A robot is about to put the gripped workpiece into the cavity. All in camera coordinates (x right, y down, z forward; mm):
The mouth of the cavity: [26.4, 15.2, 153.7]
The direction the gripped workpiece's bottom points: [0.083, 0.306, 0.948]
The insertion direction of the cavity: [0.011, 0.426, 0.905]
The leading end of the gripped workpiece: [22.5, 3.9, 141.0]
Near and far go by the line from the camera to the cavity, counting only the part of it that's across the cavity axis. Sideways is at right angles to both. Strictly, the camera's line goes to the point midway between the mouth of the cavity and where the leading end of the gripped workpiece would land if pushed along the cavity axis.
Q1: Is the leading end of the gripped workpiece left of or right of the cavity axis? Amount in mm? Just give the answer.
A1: Left, 5.3 mm

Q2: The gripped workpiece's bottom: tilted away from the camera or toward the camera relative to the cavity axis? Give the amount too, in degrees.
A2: Away, 8.4°

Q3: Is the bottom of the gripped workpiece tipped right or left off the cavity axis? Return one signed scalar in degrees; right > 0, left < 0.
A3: 1.0

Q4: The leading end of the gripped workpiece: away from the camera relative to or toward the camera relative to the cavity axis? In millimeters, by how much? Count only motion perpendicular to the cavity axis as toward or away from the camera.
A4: Away, 2.9 mm
